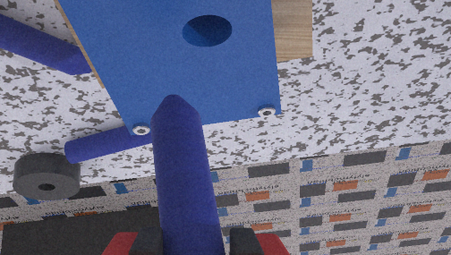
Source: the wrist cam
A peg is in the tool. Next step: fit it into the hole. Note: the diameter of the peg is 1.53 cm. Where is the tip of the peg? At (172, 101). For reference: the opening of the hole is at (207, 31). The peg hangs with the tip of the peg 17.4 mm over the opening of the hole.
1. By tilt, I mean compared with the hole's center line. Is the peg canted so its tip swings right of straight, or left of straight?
Left
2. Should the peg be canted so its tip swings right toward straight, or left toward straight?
Right
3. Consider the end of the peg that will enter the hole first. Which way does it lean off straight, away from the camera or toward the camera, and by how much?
Away from the camera, 15°
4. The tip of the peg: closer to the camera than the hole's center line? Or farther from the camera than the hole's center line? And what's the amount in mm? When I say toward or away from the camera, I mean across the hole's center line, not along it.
farther, 11.6 mm
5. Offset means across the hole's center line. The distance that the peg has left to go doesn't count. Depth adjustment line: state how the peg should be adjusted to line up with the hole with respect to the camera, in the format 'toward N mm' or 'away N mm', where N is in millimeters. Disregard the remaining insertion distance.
toward 11.6 mm
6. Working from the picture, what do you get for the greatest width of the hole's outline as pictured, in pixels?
50 px
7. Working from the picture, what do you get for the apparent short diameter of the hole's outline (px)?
32 px
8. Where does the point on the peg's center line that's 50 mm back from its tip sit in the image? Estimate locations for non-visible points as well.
(191, 233)
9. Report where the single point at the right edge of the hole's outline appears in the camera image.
(232, 29)
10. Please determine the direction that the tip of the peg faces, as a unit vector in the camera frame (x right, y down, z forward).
[-0.13, -0.70, 0.70]
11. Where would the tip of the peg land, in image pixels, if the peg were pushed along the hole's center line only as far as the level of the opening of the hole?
(170, 56)
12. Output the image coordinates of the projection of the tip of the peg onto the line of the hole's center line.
(211, 77)
